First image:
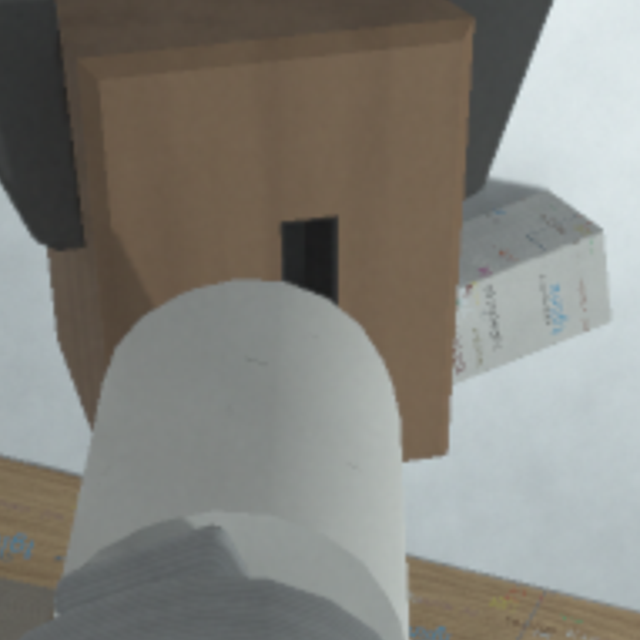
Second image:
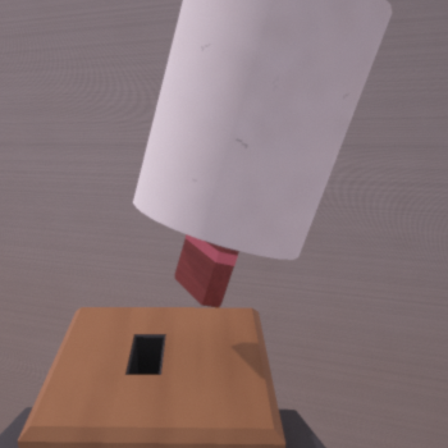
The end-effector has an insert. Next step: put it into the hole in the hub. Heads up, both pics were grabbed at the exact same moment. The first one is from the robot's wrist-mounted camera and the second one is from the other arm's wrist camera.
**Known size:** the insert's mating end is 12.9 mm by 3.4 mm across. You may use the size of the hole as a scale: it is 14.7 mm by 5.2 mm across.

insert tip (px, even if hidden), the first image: [255, 357]
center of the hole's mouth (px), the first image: [309, 294]
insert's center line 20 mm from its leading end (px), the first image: [246, 475]
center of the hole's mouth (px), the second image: [146, 353]
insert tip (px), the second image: [195, 292]
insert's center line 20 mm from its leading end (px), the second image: [233, 171]
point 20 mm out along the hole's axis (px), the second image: [141, 241]
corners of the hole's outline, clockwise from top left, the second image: [136, 334], [163, 334], [158, 373], [127, 373]
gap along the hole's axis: 11.0 mm
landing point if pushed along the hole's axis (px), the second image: [195, 350]
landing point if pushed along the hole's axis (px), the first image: [229, 314]

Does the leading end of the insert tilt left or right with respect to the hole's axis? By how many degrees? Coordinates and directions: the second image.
left, 17°

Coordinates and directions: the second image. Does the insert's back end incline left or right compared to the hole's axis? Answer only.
right

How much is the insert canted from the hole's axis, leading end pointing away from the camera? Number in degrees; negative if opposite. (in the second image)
-5

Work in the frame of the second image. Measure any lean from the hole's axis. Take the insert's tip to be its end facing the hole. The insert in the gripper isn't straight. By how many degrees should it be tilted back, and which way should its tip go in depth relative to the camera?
5°, tip away from the camera

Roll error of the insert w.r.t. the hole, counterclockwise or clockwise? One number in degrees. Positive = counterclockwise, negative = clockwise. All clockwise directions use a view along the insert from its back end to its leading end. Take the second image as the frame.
+23

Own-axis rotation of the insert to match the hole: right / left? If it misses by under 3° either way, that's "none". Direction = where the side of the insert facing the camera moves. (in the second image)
left

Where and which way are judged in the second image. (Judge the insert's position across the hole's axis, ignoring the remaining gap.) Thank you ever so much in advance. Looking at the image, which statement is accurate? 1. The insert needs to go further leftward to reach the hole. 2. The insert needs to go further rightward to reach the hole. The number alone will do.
1

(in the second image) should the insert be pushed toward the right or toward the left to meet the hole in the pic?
toward the left

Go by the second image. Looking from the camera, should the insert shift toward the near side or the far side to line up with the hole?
Near side

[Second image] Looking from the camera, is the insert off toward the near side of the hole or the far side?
Far side
